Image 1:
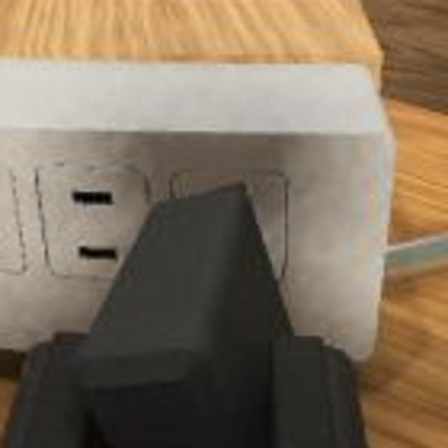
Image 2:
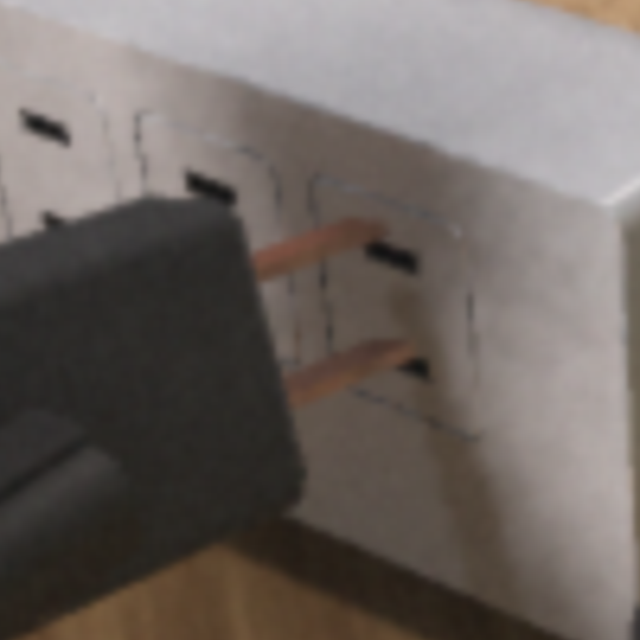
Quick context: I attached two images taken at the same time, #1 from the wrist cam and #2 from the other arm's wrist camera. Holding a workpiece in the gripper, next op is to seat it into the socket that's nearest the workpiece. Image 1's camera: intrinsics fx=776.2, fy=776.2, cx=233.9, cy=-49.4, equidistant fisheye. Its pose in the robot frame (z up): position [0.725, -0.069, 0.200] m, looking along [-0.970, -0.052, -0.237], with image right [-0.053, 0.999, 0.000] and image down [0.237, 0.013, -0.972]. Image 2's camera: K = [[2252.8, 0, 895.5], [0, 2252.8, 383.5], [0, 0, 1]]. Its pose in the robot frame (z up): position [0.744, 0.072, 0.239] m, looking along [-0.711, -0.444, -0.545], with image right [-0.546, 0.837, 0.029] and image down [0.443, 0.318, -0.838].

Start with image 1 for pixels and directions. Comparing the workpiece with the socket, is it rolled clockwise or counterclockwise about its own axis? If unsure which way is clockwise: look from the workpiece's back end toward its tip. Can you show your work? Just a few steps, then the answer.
Across its tip, its midline runs from [222, 222] to [255, 215]
Matched to the socket, that would run from [221, 217] to [256, 219]
So it's rolled about 17° counterclockwise
So: counterclockwise
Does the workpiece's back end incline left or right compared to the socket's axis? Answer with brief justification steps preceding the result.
Tip at [238, 218]
50 mm back along its center line: [189, 401]
If it were straight, that would be at [231, 429]
The difference has a component of 42.4 px left
At about 8.13 px/mm, that's 42.4 / 8.13 = 5.2 mm
Its back end leans asin(5.2 / 50) = 6° that way, so its tip points right
So: left
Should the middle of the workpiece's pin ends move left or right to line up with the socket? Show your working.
Tip at [238, 218], socket at [230, 231]
Gap along the axis ≈ 3.0 mm
Pushed straight in, it lands at [239, 209]
Its miss has a component of 8.2 px right
Scale that way ≈ 5.47 px/mm
Offset = 8.2 / 5.47 = 1.5 mm
So: left
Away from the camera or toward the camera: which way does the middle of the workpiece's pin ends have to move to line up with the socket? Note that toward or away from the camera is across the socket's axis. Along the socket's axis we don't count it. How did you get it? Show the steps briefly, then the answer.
Image 1: tip at [238, 218], socket at [230, 231]
Image 2: tip at [384, 286], socket at [396, 309]
Let g be the gap along the axis, d the offset away from image 1's camera, and s the offset to the right in image 1
s ≈ 1.5 mm
In image 1 it looks -2.3 mm out along the axis: 0.57 g + 0.82 d - 0.01 s = -2.3
In image 2 it looks -0.3 mm out along the axis: 0.79 g + 0.41 d - 0.45 s = -0.3
Solving: g = 3.0 mm, d = -4.9 mm
So: away
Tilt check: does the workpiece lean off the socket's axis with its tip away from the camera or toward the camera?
away
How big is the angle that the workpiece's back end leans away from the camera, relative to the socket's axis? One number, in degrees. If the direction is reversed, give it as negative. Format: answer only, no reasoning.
-5
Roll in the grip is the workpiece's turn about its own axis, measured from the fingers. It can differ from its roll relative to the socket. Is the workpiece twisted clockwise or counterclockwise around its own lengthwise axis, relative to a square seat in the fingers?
counterclockwise
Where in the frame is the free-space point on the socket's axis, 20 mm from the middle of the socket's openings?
[226, 298]
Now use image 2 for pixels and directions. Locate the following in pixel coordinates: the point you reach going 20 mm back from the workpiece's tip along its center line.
[221, 351]
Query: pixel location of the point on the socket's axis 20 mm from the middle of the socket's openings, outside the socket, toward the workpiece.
[255, 398]
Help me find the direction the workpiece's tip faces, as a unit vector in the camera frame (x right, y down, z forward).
[0.60, -0.34, 0.73]
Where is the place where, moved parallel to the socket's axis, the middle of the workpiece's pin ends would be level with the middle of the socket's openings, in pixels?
[404, 273]
